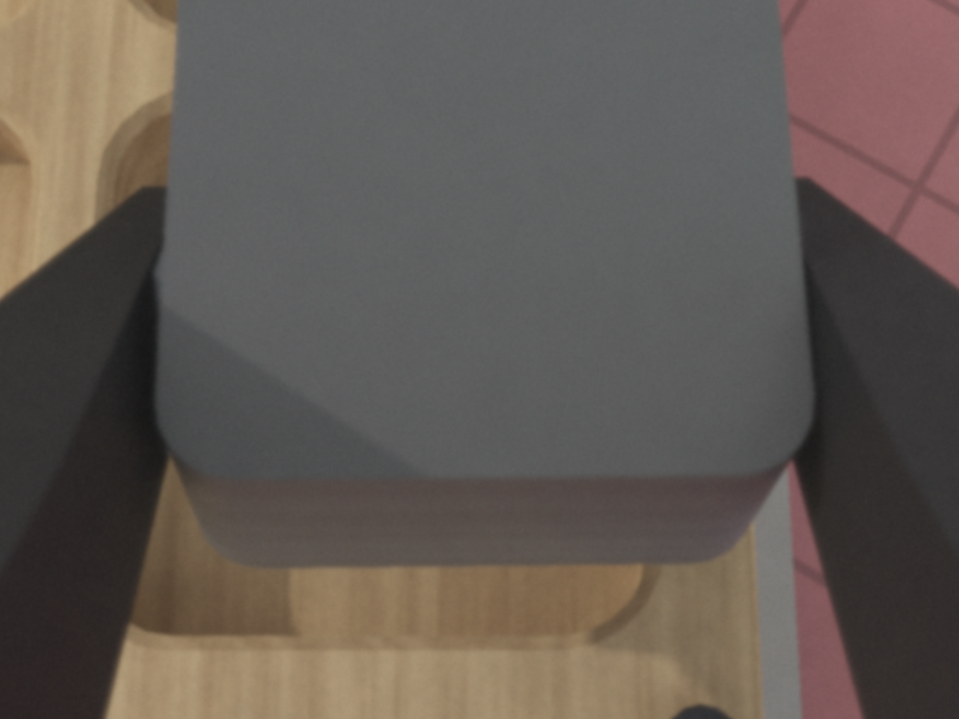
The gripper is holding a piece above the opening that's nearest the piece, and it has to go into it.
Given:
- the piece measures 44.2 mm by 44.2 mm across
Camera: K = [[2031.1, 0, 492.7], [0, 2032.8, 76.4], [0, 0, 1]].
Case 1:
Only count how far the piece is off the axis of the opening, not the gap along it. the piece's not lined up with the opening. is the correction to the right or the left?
to the left

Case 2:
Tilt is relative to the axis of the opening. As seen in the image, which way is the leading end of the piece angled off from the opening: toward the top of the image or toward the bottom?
bottom

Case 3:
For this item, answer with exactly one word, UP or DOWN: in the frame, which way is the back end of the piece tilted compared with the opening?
UP

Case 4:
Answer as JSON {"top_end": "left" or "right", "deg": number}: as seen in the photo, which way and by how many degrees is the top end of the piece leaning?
{"top_end": "right", "deg": 2}

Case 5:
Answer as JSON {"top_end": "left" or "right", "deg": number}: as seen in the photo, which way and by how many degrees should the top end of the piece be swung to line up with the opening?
{"top_end": "left", "deg": 2}

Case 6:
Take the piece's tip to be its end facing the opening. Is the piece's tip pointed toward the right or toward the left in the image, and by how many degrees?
Toward the left, 2°
